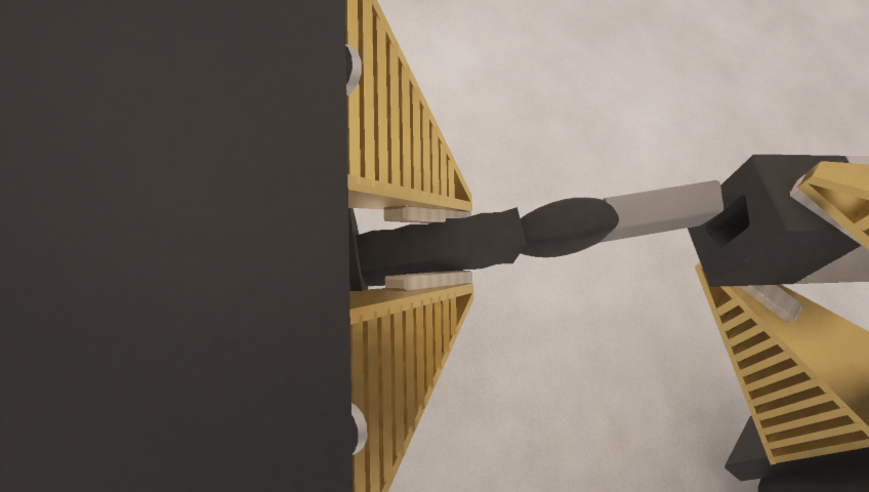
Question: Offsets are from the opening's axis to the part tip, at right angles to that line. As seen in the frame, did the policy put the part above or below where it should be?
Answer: Above

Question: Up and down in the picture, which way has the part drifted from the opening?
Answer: Up

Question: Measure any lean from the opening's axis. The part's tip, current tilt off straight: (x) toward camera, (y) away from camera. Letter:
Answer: x

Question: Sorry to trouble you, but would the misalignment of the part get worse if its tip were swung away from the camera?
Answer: No

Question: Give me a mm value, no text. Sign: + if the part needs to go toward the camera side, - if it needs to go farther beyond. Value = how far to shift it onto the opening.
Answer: 1.4

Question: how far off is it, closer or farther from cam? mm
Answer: farther, 1.4 mm

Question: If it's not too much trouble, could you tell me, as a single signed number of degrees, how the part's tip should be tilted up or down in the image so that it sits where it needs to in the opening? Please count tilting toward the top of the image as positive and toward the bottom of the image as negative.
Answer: -9°

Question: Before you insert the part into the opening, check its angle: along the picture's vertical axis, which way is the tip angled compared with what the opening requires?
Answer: Up

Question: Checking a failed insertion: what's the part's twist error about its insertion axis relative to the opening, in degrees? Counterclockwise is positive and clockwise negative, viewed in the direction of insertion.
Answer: -11°

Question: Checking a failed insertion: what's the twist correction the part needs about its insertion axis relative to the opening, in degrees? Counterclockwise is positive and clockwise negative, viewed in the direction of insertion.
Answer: 11°
